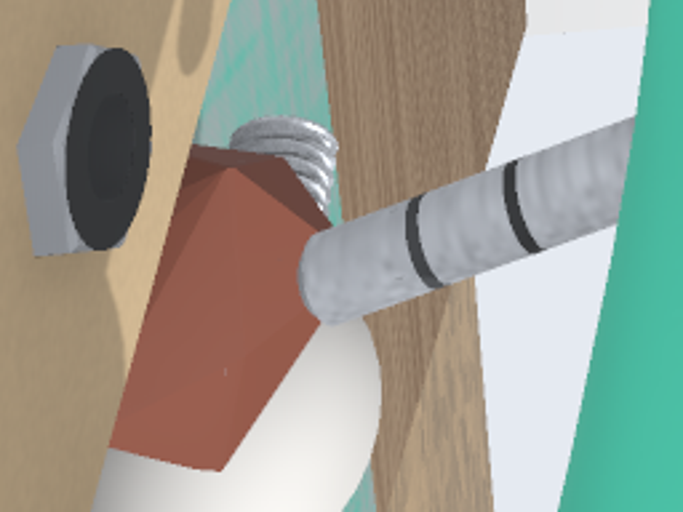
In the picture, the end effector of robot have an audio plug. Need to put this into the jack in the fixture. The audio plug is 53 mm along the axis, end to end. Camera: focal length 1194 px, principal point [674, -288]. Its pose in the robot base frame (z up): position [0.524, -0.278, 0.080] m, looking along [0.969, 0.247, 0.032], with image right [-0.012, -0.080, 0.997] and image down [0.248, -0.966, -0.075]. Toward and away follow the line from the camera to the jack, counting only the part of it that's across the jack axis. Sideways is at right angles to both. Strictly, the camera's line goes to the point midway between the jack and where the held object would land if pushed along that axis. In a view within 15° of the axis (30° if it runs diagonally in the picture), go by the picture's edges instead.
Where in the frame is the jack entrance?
[111, 146]

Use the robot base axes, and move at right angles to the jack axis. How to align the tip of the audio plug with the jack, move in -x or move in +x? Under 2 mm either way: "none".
-x

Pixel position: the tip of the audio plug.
[314, 283]

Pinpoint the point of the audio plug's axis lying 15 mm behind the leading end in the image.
[503, 214]

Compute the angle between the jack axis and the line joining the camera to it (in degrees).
66°

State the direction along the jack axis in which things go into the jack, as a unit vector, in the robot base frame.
[0.00, 0.00, -1.00]

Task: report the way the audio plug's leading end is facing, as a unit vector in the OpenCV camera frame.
[-0.92, 0.38, 0.11]

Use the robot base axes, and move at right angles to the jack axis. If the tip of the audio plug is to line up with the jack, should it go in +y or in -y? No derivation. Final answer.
+y

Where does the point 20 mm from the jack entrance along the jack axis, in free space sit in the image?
[421, 120]

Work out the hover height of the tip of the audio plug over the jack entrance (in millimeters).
10 mm

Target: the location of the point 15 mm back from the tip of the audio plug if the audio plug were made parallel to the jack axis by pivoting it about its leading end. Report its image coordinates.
[523, 264]

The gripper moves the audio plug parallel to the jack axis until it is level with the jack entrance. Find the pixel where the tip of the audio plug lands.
[176, 295]

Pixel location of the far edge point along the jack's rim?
[133, 147]

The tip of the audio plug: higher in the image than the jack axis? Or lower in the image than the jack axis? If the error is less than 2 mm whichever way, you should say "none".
Lower

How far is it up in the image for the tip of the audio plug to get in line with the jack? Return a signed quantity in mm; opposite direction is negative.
10

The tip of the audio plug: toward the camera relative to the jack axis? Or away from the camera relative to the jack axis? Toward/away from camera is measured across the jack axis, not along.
Away

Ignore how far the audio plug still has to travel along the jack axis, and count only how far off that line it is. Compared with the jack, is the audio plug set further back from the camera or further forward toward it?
Further back

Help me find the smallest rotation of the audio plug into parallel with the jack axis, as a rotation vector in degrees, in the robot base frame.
[15, 12, 0]

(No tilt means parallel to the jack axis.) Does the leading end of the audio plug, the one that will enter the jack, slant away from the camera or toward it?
away

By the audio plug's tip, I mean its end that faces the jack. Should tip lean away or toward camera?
toward

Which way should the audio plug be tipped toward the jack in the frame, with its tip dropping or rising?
rising

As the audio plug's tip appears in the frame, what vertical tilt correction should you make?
Tip tilted up

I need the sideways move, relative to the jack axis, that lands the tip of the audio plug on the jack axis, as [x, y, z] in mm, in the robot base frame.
[-11.4, 11.2, 0.0]

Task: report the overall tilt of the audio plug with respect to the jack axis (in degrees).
20°
